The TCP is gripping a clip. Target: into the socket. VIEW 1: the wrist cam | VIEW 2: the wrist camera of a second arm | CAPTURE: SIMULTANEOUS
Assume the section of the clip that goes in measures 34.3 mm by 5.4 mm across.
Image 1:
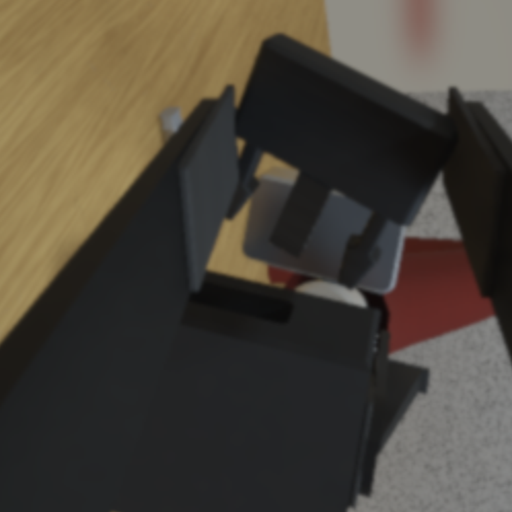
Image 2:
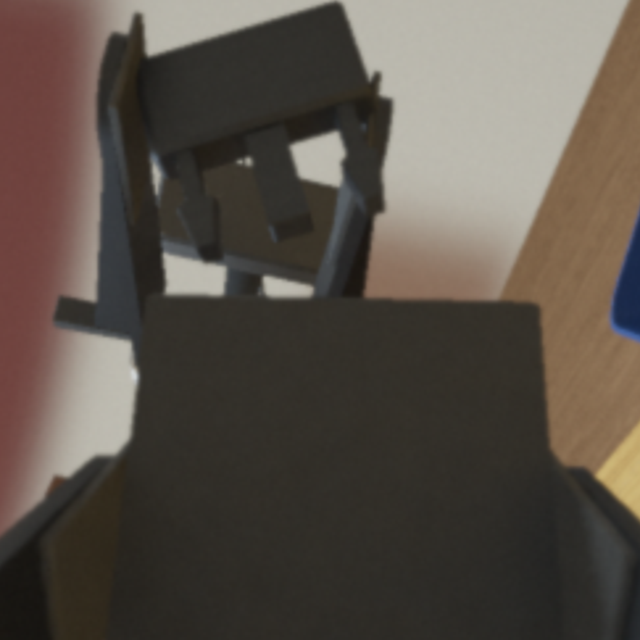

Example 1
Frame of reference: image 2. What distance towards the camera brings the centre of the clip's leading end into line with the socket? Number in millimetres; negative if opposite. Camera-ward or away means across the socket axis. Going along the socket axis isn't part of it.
-2.8
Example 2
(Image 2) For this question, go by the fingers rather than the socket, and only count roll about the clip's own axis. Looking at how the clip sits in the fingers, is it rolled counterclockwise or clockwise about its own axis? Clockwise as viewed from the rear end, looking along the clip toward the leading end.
clockwise
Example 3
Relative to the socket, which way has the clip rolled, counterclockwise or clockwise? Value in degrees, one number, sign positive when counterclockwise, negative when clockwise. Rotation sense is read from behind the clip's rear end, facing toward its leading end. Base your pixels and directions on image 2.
-6
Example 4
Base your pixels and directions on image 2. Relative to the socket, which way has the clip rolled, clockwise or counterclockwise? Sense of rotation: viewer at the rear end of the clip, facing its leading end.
clockwise
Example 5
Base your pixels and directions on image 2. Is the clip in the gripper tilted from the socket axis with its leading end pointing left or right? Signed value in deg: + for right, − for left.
16
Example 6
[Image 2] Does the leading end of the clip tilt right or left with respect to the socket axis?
right
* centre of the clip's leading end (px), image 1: (287, 244)
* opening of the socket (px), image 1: (210, 294)
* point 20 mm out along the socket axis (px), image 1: (213, 212)
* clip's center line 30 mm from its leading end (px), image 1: (343, 122)
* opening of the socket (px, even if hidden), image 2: (383, 319)
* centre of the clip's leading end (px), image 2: (292, 229)
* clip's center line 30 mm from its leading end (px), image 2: (250, 85)
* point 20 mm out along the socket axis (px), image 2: (384, 211)
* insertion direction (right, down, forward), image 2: [-0.03, 0.95, -0.30]
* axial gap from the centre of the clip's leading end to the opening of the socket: 14.1 mm
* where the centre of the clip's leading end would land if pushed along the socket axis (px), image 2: (288, 308)
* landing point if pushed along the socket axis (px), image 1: (282, 300)
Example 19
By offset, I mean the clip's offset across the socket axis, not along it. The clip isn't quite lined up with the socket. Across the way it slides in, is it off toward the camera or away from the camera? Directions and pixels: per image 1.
toward
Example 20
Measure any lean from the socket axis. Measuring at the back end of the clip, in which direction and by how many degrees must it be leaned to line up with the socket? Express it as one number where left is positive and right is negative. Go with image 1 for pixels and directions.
+15°
